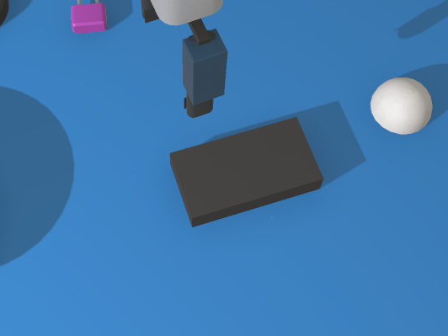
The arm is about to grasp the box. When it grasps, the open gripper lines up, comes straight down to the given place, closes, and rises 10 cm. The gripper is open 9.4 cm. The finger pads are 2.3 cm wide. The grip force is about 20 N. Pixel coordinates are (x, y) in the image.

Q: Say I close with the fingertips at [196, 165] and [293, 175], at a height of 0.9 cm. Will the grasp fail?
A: Yes
